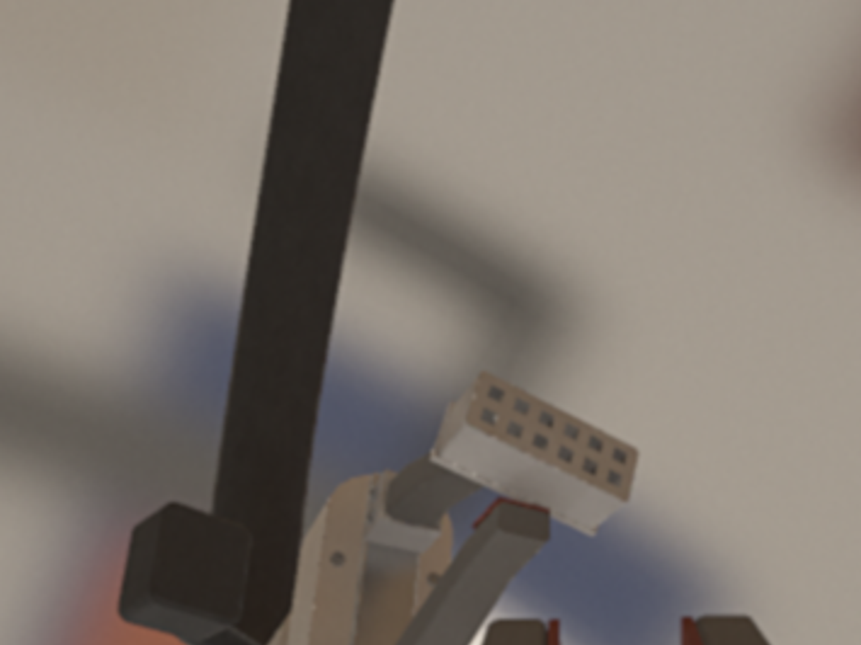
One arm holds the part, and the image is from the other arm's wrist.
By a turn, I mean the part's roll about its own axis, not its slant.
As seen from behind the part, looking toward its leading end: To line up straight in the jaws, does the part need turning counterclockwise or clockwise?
clockwise

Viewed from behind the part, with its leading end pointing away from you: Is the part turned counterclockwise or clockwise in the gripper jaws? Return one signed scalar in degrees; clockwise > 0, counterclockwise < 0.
-12
